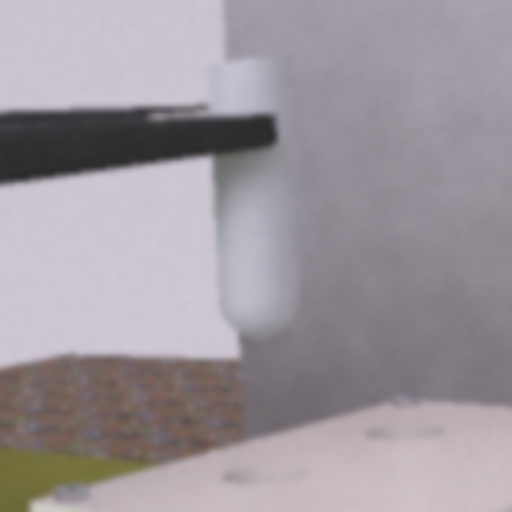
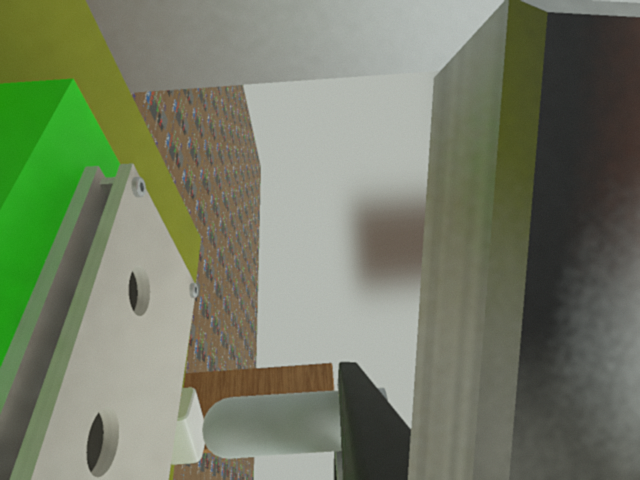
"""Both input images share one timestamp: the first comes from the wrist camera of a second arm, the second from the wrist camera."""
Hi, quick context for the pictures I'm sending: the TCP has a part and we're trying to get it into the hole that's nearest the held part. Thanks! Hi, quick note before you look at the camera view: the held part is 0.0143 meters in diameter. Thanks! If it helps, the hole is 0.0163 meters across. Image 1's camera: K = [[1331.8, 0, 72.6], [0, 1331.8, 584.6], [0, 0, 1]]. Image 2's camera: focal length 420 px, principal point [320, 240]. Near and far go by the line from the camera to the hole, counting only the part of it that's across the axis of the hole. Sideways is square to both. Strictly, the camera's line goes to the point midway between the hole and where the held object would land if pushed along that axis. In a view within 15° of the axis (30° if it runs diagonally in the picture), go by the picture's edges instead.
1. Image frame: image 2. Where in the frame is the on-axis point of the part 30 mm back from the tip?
[320, 421]
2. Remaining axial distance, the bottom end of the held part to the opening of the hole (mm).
25.7 mm
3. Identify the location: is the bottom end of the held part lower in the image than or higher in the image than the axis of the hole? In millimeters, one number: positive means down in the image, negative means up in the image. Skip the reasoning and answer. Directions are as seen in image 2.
-1.1
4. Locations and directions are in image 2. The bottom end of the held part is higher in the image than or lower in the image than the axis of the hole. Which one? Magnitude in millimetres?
Higher, 1.1 mm
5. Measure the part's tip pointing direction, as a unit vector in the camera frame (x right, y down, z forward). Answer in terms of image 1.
[0.08, 0.95, 0.29]
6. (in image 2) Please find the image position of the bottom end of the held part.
[203, 428]
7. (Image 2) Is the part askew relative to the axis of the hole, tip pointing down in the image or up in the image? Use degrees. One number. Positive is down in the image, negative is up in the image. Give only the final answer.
0
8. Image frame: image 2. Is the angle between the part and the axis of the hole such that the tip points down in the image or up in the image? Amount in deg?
0 degrees
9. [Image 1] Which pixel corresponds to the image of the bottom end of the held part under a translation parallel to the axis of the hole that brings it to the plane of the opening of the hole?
[265, 473]
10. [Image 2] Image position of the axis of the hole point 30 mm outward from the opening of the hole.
[220, 432]
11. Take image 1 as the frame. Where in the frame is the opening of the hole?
[264, 474]
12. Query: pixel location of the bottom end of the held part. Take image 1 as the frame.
[259, 336]
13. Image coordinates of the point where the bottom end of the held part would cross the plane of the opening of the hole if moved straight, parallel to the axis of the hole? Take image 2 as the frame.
[103, 436]
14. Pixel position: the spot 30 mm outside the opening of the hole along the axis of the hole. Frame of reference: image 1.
[258, 313]
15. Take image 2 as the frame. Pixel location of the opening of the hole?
[103, 440]
